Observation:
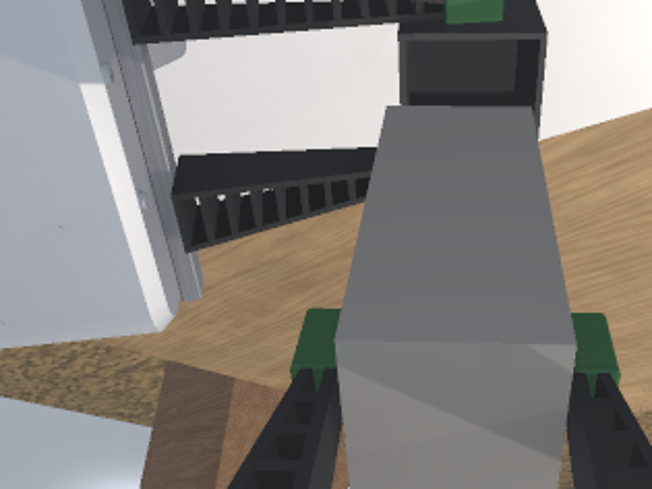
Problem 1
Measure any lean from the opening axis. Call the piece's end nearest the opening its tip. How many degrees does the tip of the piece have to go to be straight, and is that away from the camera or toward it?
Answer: 3°, toward the camera
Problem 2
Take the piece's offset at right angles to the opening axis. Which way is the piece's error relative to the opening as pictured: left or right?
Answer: Left
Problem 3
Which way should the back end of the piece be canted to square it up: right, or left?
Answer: It should be canted right.
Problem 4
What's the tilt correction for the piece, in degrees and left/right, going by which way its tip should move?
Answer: 2° left
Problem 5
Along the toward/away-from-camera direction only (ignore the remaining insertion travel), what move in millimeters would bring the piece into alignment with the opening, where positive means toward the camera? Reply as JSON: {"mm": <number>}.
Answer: {"mm": 2.3}
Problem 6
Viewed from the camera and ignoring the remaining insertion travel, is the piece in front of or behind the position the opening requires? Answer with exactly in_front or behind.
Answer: behind
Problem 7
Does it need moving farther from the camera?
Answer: No.
